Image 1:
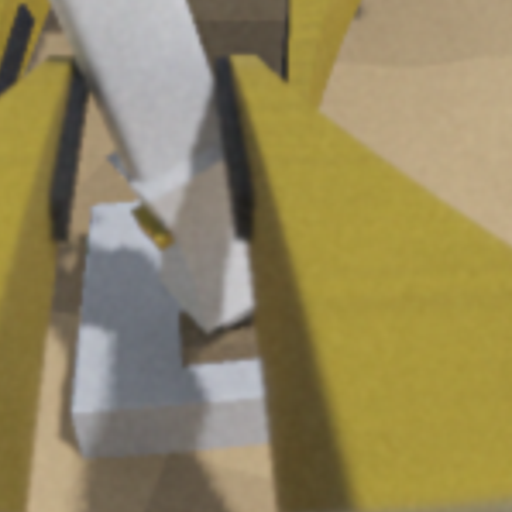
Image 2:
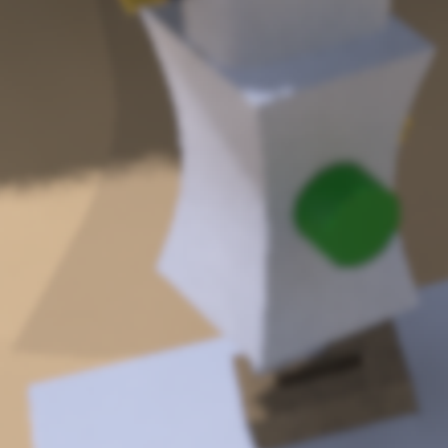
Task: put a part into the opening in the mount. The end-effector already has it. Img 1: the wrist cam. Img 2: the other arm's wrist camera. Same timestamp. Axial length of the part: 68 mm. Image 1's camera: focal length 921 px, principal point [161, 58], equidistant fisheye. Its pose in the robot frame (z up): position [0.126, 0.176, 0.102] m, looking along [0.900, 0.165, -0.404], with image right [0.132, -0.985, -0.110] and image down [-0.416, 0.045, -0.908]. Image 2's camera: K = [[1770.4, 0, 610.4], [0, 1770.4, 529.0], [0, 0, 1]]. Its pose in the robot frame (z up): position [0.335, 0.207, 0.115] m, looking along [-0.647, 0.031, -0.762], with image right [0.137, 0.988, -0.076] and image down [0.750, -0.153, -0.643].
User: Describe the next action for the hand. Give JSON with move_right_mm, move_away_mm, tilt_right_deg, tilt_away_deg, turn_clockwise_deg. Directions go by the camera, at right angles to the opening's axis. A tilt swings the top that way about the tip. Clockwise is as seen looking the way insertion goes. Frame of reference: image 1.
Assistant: {"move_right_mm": -2.3, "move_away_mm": 0.2, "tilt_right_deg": 12, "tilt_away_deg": 2, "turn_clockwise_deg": 25}

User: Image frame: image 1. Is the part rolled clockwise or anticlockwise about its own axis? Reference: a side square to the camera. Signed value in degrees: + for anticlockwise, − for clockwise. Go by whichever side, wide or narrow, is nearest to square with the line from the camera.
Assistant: 16

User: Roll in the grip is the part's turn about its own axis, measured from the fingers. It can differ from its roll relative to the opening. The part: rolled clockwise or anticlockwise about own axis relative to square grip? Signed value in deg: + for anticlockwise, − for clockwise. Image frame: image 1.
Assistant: 25
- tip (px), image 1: [241, 315]
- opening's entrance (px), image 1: [226, 324]
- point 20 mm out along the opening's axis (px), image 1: [216, 211]
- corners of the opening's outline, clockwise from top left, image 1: [201, 323], [251, 318], [252, 326], [202, 331]
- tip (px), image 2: [288, 358]
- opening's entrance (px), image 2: [320, 367]
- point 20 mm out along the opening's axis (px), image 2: [265, 173]
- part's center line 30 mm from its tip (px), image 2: [287, 24]
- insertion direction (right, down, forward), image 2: [0.08, 0.64, 0.76]
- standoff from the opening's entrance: 1.6 mm
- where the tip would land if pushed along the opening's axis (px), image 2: [293, 372]
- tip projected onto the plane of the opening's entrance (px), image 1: [242, 324]
